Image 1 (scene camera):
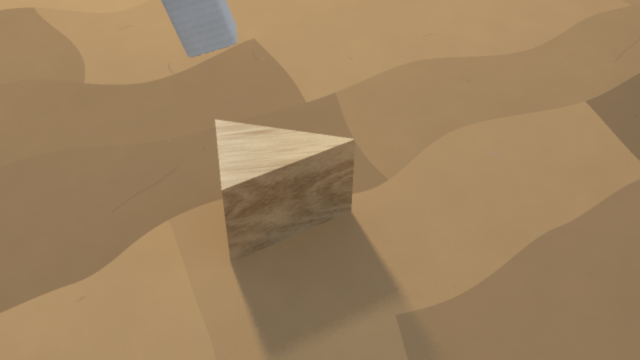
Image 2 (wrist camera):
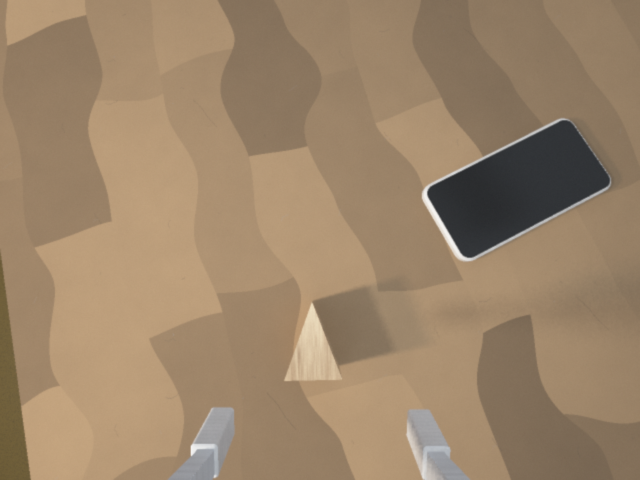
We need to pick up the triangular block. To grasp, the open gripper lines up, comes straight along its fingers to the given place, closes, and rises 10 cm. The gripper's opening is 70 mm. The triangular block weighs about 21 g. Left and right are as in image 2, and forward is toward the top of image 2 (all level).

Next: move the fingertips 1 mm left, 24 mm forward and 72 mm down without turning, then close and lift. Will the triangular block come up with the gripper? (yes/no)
no

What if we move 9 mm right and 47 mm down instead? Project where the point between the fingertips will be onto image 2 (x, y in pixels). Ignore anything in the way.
(337, 387)

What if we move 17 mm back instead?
(320, 467)

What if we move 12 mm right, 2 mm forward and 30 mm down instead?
(343, 393)

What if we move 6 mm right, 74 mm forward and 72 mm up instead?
(345, 193)
